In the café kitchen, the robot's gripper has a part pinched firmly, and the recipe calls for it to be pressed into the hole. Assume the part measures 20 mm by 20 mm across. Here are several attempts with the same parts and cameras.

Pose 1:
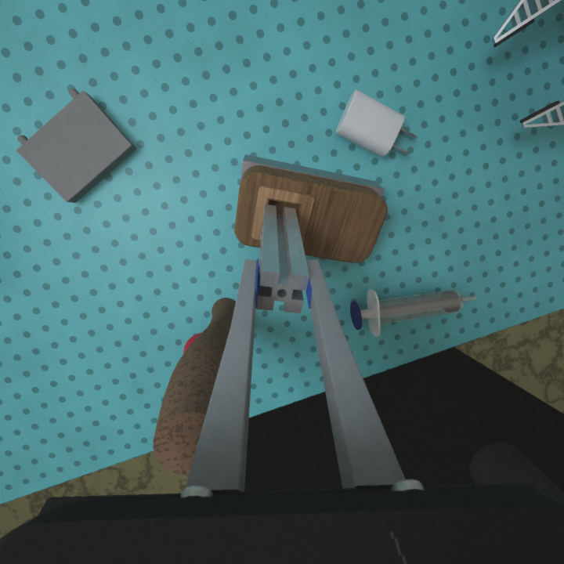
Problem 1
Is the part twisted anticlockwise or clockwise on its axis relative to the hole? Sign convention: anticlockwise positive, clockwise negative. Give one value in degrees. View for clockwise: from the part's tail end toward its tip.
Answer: 3
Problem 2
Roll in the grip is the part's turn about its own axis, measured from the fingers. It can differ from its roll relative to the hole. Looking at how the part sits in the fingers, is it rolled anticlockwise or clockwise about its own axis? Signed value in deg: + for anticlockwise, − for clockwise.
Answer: -8

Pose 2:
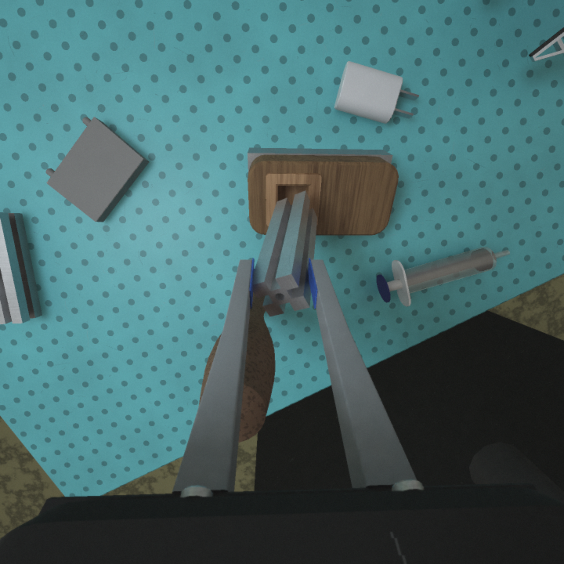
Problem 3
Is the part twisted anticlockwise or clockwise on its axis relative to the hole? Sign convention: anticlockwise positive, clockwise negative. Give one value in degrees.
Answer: 26
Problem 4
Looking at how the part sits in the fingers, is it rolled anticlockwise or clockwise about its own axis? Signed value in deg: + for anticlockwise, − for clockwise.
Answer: 27

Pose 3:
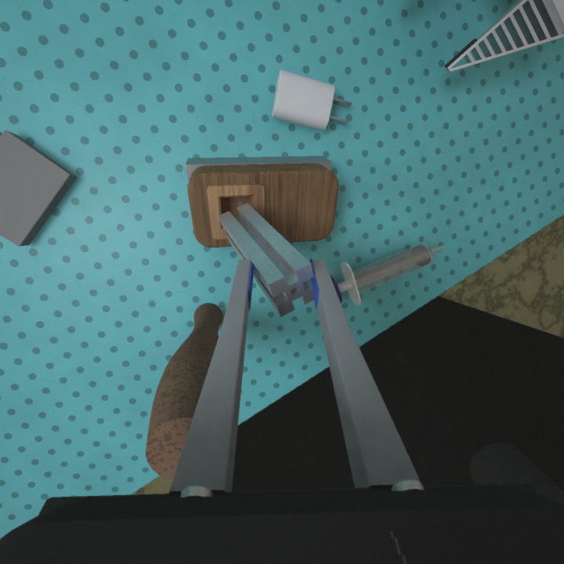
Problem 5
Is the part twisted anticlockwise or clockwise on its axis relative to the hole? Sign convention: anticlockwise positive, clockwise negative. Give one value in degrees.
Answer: 17
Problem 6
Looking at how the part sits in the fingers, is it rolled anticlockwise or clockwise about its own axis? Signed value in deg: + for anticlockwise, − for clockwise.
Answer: 17

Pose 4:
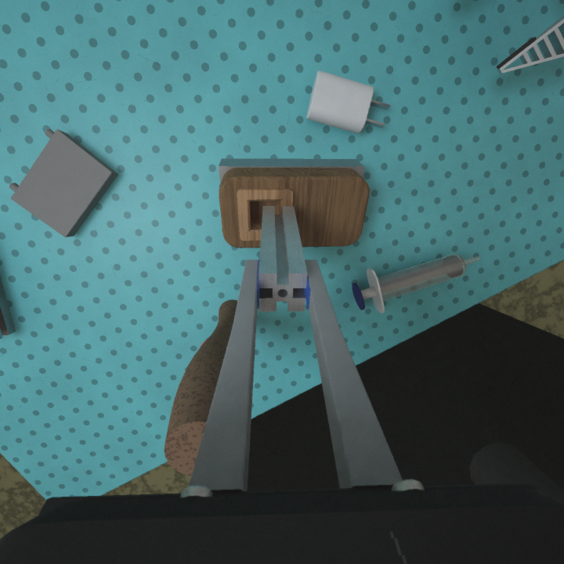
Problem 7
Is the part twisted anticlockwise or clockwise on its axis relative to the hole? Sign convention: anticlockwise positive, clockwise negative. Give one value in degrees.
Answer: 0
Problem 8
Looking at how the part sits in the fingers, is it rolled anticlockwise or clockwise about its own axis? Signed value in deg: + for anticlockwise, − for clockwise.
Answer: 0

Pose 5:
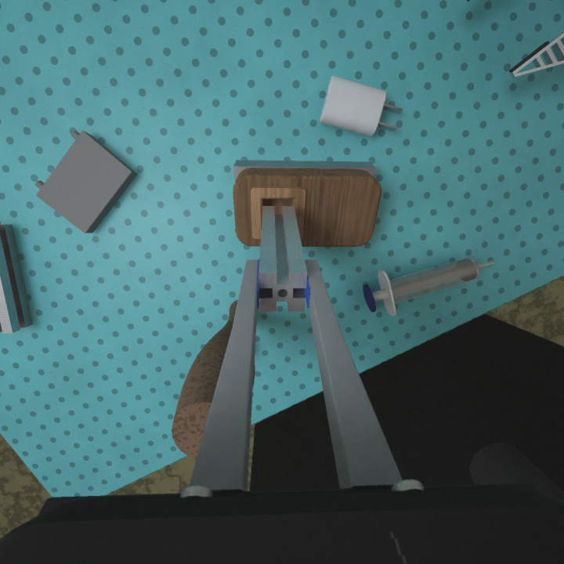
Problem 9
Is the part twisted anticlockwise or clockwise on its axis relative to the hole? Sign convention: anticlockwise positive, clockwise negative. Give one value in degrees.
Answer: 0
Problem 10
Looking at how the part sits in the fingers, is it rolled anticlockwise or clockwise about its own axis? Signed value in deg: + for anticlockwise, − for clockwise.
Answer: 0
